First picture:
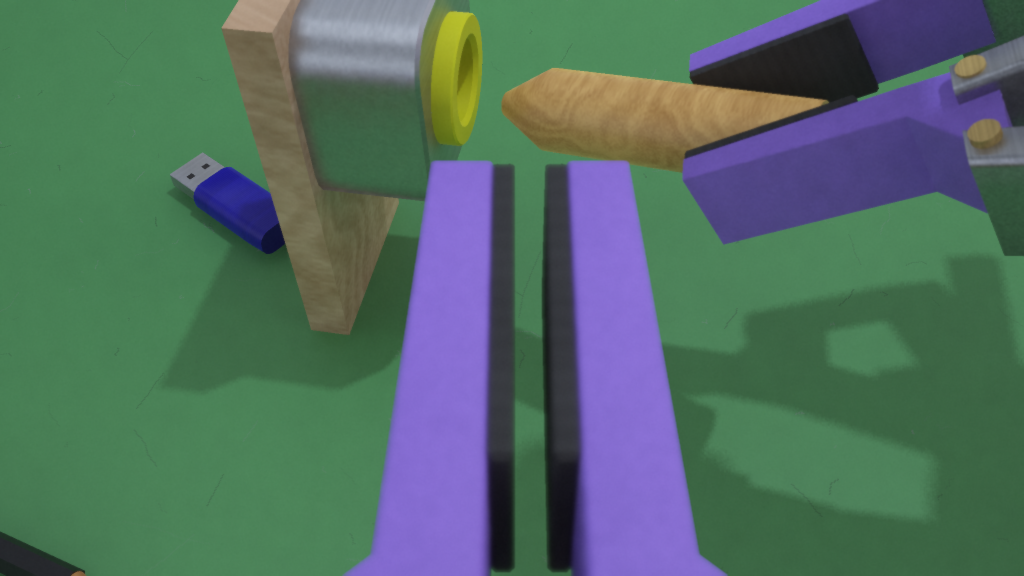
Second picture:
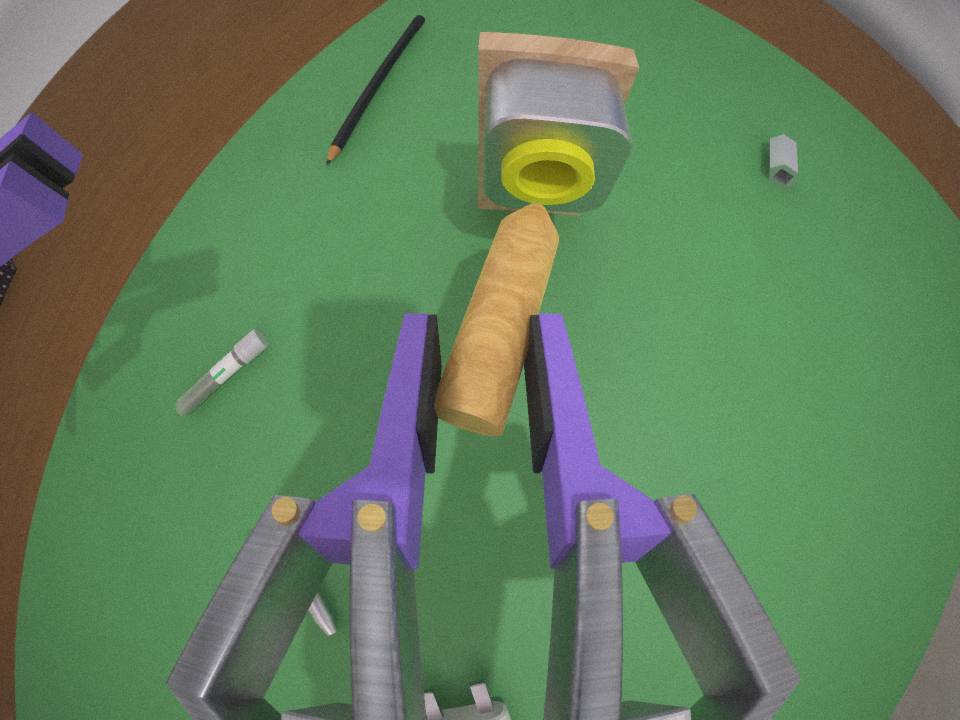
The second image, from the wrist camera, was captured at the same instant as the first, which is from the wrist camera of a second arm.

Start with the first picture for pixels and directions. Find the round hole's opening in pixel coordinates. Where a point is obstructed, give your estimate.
(468, 80)
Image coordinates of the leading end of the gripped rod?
(507, 103)
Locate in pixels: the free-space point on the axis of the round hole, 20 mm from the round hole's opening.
(560, 89)
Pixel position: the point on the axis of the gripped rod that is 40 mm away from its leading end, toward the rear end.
(685, 128)
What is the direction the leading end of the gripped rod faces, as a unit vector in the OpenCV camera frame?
[-0.88, -0.20, 0.44]
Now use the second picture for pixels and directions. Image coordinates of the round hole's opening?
(548, 180)
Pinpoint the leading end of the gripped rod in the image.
(537, 209)
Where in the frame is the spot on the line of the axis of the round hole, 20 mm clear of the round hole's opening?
(549, 237)
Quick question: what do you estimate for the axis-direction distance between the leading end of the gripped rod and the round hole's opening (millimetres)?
9.0 mm
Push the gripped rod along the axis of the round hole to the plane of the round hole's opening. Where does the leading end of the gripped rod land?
(536, 184)
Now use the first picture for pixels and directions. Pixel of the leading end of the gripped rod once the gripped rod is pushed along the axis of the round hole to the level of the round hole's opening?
(466, 99)
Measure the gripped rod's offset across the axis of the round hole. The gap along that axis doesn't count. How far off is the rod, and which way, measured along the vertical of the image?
4.1 mm toward the bottom
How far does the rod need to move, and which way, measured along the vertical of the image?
4.1 mm toward the top
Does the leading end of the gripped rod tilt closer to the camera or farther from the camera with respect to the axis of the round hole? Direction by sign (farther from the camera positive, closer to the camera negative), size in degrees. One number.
+18
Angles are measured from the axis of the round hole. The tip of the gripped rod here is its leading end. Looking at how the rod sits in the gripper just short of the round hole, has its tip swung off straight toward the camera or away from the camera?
Its tip has swung 18° away from the camera.
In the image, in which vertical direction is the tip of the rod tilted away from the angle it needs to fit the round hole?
Up
